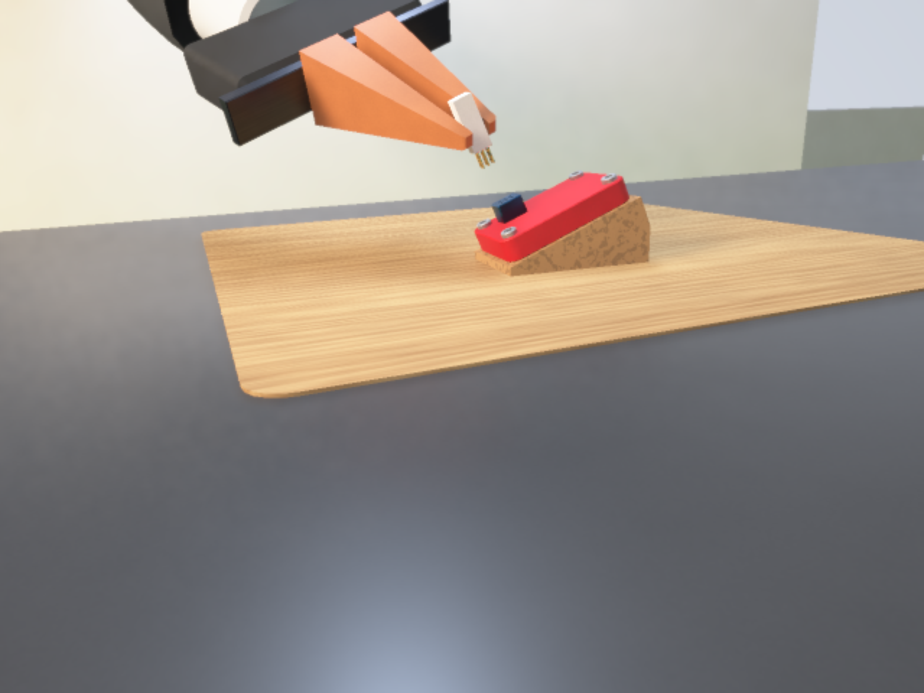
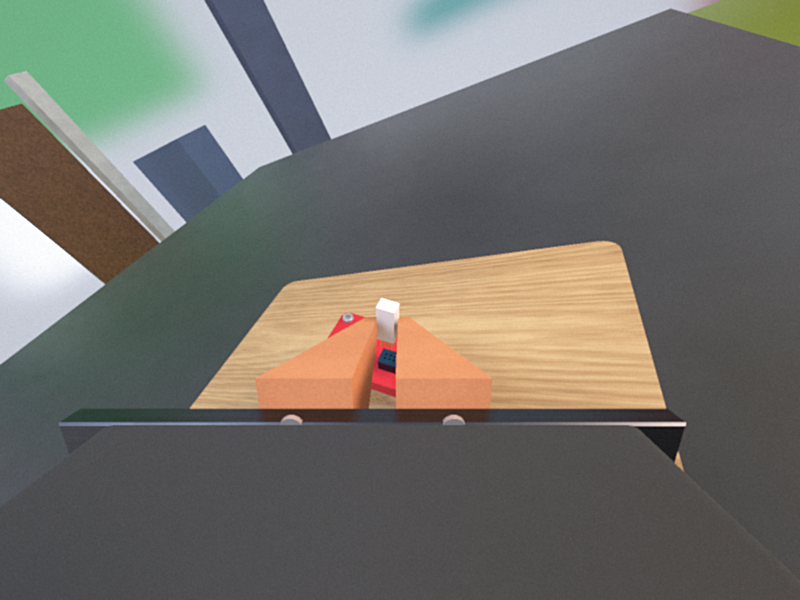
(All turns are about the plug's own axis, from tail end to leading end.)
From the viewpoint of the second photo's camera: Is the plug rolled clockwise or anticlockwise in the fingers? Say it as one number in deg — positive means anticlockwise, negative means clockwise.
-20
